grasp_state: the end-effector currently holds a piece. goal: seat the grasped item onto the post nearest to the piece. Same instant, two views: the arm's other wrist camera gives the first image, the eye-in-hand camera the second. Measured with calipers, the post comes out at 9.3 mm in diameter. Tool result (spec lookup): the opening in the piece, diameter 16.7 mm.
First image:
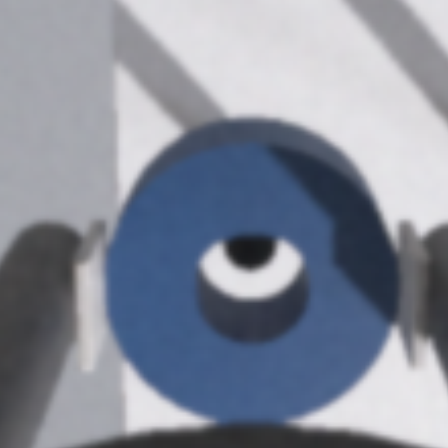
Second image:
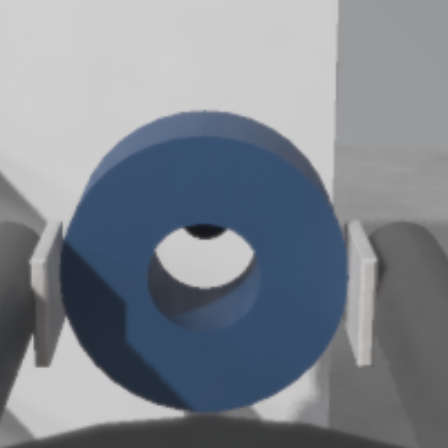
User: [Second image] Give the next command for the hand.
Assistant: It's lined up and straight, so slide it straight on.
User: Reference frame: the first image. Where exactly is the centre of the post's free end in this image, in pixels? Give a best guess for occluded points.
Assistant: (250, 245)
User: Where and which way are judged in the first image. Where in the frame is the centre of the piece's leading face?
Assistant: (250, 247)
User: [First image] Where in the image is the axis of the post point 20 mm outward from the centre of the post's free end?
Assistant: (250, 281)
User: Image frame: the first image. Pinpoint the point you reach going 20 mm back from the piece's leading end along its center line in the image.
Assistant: (251, 286)
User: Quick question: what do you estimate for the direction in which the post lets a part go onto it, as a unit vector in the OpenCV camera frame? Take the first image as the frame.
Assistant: [0.00, -0.28, 0.96]
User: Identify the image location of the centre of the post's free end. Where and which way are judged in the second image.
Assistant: (205, 213)
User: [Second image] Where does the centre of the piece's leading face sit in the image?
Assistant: (205, 239)
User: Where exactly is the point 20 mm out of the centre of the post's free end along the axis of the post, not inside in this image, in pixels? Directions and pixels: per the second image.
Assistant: (205, 246)
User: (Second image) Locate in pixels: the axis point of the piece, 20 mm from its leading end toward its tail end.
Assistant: (203, 275)
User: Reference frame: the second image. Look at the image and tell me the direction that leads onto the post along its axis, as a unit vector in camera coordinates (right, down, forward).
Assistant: [0.01, -0.27, 0.96]
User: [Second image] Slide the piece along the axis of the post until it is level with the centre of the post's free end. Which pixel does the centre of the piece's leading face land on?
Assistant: (205, 225)
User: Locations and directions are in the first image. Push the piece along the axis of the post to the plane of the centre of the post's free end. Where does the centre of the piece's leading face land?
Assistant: (250, 233)
